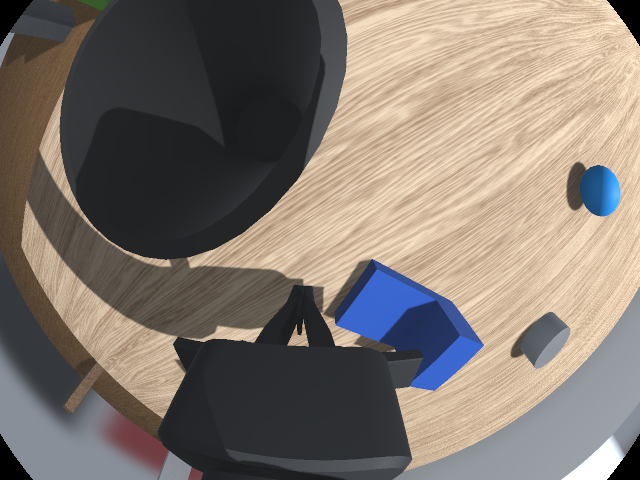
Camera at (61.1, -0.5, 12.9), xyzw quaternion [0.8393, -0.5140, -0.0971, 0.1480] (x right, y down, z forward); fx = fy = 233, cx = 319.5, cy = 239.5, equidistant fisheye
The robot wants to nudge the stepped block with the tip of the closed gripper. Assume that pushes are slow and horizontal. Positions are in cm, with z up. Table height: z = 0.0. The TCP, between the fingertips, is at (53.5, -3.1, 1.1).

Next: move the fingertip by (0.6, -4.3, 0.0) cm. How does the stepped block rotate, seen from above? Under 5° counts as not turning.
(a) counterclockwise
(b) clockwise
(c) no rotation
c
